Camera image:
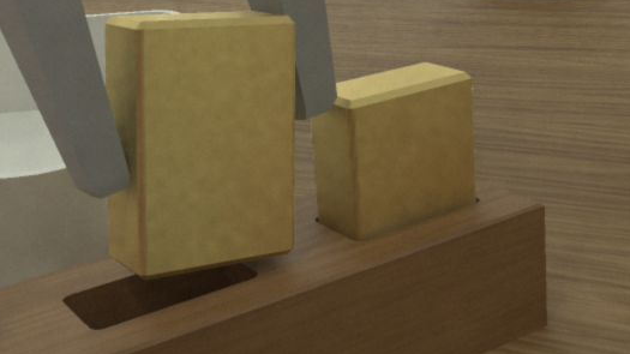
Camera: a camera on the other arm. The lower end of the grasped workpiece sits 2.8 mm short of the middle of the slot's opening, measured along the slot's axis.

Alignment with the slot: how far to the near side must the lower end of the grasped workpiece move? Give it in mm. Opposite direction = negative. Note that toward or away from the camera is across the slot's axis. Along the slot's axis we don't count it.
+1.8

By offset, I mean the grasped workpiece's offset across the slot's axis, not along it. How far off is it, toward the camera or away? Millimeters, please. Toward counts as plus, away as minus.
-1.8 mm

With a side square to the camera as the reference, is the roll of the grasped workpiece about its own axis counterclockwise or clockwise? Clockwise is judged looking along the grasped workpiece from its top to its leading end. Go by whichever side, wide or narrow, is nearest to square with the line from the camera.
Counterclockwise

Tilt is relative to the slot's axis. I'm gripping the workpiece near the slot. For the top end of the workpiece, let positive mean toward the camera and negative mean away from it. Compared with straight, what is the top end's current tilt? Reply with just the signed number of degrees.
-6

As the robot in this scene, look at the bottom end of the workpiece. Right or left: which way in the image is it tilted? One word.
left

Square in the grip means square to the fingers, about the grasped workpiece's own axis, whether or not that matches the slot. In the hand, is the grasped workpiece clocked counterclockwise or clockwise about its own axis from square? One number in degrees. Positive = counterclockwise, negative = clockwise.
+1

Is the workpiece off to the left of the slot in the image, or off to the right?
It's off to the right.

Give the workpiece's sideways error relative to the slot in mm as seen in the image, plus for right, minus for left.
+6.4 mm

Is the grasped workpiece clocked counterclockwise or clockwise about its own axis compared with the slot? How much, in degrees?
0 degrees
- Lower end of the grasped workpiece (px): x=203, y=257
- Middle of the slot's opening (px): x=161, y=286
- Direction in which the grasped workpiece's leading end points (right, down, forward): [-0.01, 0.99, 0.14]
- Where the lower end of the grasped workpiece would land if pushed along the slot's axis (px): x=205, y=275
